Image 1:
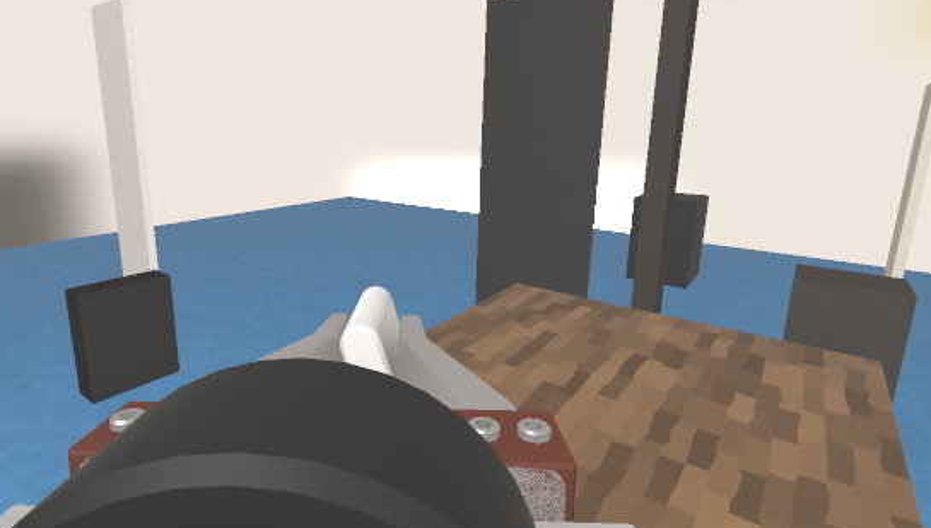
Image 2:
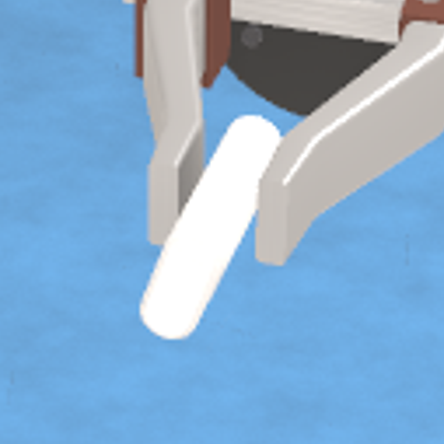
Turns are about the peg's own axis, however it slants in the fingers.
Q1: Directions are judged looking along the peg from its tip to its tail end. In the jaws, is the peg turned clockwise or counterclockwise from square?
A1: Clockwise

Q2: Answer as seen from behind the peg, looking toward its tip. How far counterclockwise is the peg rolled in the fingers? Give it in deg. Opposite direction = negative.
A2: 18

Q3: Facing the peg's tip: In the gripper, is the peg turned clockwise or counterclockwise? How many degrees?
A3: 18° clockwise
